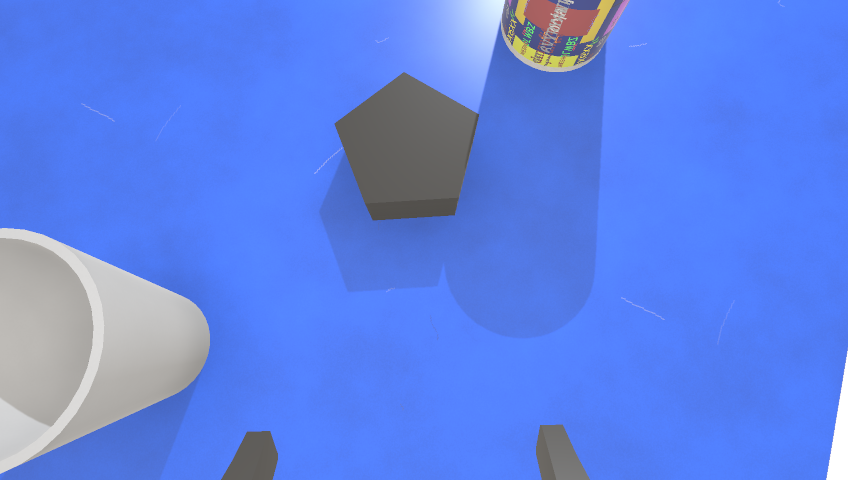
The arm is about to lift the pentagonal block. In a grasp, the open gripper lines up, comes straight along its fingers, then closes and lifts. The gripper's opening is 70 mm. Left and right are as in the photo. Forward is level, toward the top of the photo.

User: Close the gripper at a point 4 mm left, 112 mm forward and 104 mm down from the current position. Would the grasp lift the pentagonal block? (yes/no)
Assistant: yes
